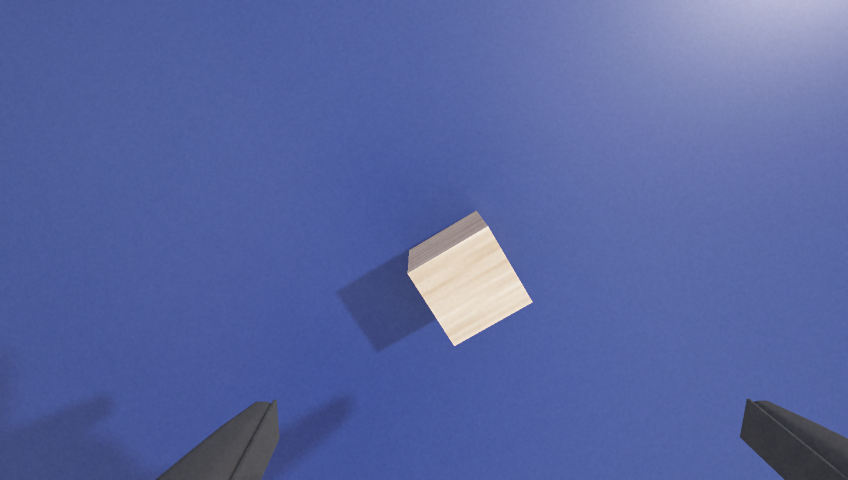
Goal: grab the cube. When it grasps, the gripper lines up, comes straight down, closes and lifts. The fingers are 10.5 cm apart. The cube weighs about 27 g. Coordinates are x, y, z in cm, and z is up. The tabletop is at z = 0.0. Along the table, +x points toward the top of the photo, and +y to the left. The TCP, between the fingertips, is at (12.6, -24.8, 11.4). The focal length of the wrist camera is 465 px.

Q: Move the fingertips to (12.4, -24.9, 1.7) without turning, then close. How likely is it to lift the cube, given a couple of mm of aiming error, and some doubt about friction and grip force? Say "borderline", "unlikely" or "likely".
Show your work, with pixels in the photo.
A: Open fingertips: (346, 284) and (590, 285)
Their height above the table: 1.7 cm
Way in: clear.
The fingers overlap it by 1.8 cm from their tips.
Width at the pads: 4.4 cm
Once gripped, the pads press on it about 10° from head-on.
Weight: about 27 g
Center of mass: (466, 274), 0.6 cm horizontally from the middle of where it's gripped
The pads can hold that.
Answer: likely

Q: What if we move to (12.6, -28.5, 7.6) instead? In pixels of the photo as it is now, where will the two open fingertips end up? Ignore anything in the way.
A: (435, 342) and (776, 342)

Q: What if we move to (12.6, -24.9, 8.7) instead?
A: (310, 360) and (680, 360)
